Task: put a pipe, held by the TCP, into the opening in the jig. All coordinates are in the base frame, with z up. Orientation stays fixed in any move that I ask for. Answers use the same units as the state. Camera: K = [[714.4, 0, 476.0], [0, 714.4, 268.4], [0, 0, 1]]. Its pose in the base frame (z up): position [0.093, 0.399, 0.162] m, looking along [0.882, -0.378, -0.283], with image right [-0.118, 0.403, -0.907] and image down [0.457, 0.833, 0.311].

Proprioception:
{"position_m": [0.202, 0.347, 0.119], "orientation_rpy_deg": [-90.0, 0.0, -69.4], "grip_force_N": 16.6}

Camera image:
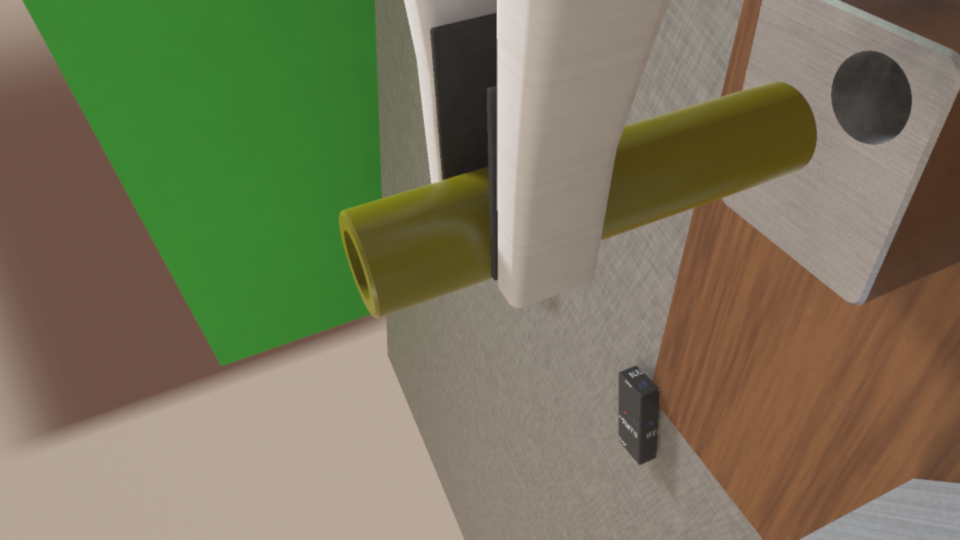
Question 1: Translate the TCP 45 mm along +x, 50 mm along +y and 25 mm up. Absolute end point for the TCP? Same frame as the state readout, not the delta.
[0.247, 0.397, 0.144]
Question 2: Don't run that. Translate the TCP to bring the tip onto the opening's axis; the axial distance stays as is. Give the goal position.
[0.203, 0.346, 0.119]
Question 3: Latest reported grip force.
16.6 N
